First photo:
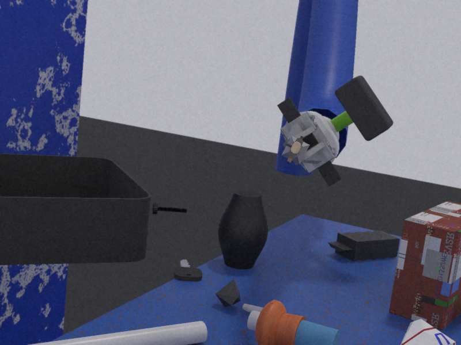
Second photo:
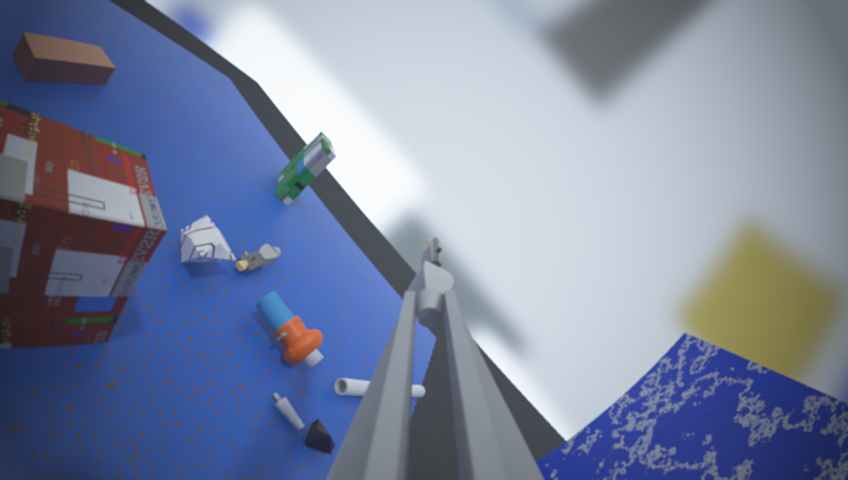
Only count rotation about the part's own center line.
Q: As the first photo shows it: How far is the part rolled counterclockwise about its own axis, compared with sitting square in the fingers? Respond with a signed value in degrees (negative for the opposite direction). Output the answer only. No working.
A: 30

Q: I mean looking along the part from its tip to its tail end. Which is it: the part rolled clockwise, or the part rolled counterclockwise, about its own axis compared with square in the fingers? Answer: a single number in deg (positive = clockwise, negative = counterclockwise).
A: -30

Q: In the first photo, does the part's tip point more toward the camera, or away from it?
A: Toward

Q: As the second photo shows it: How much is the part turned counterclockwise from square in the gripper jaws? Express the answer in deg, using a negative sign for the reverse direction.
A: -30

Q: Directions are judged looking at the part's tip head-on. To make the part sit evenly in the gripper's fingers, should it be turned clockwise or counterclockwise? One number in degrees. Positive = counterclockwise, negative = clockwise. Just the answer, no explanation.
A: -30
